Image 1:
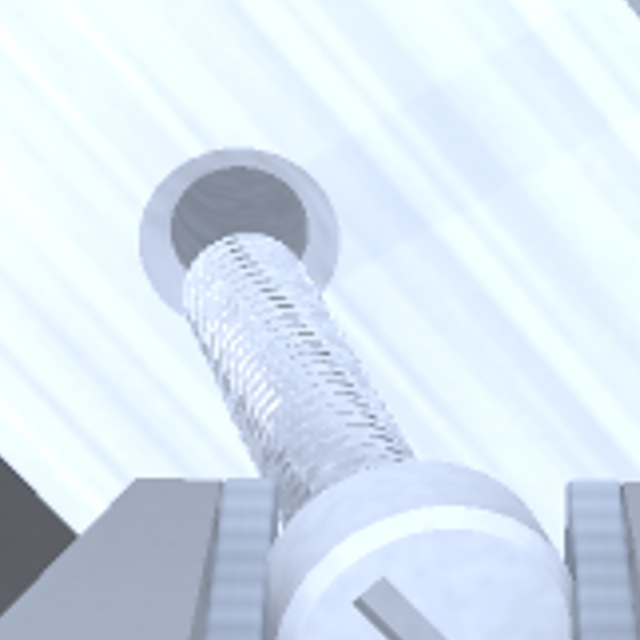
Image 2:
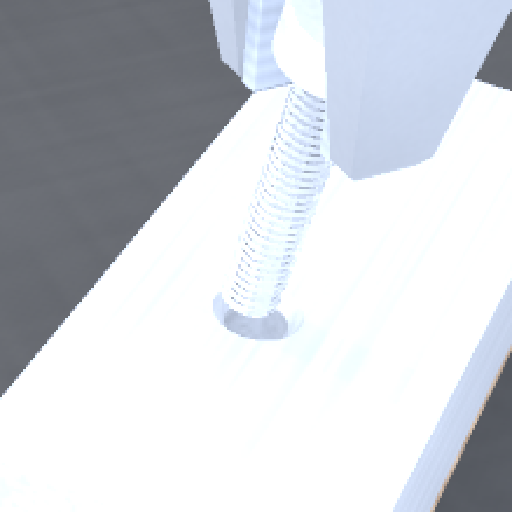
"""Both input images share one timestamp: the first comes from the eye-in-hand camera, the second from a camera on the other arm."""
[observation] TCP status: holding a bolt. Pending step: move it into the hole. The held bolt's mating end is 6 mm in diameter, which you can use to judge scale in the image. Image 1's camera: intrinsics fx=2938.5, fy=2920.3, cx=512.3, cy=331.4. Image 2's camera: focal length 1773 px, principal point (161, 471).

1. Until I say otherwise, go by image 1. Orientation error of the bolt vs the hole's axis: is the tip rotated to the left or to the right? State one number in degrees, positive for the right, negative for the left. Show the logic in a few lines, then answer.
Tip at (243, 289)
30 mm back along its center line: (400, 591)
If it were straight, that would be at (242, 601)
The difference has a component of 158.1 px to the right
At about 27.21 px/mm, that's 158.1 / 27.21 = 5.8 mm
Its tail end leans asin(5.8 / 30) = 11° that way, so its tip points to the left
Answer: -11
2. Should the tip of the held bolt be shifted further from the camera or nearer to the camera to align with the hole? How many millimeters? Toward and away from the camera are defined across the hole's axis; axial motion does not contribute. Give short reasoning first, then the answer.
Image 1: tip at (243, 289), hole at (239, 241)
Image 2: tip at (250, 296), hole at (258, 310)
Let g be the gap along the axis, d the offset away from image 1's camera, and s the offset to the right in image 1
s ≈ 0.2 mm
In image 1 it looks 2.2 mm out along the axis: 0.37 g + 0.93 d = 2.2
In image 2 it looks 1.2 mm out along the axis: 0.8 g - 0.35 d - 0.49 s = 1.2
Solving: g = 2.3 mm, d = 1.5 mm
Answer: 1.5 mm nearer
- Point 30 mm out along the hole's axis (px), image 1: (238, 537)
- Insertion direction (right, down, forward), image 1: [-0.08, -0.40, 0.91]
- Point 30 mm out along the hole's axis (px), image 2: (310, 44)
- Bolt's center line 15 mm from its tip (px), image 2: (289, 188)
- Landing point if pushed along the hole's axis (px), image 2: (246, 314)
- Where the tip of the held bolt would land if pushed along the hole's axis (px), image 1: (243, 270)
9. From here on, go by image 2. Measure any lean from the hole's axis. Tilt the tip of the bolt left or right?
Right
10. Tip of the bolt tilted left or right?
Left
